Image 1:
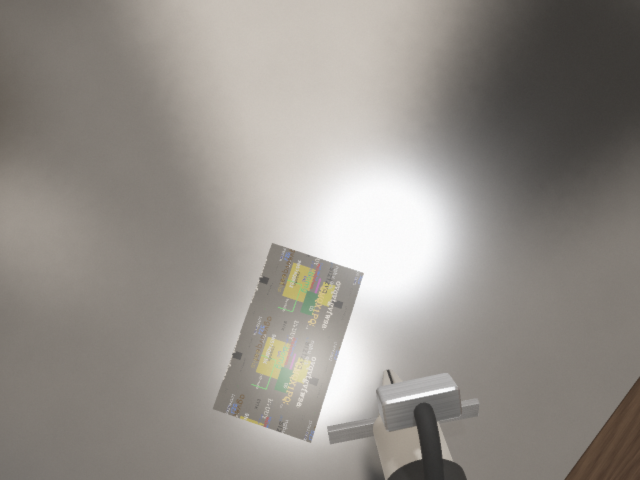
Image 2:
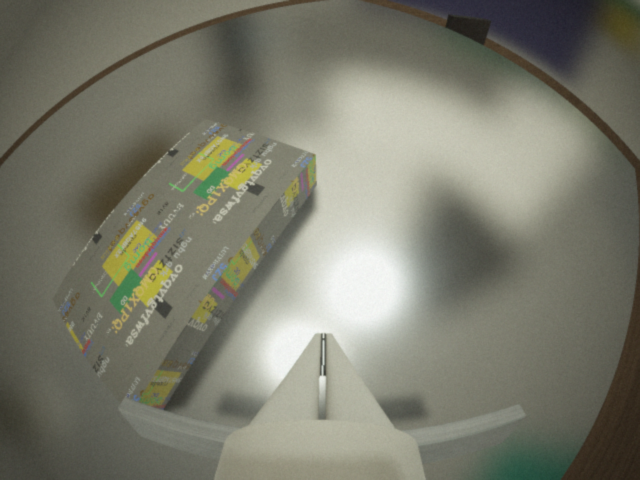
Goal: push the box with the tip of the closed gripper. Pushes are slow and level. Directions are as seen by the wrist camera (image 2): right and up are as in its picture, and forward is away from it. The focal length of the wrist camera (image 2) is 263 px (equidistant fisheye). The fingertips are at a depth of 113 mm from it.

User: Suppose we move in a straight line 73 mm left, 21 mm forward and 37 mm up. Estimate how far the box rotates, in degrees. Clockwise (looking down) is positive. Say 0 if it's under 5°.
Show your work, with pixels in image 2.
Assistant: The push goes from [323, 335] to [191, 251].
In image 2, it goes mostly left.
The center of mass is at [172, 240]. Projected to the push's height, it's at [177, 245].
The push's line passes through the center of mass.
Pushing left, through the center of mass, slides it with almost no turn.
Answer: 0
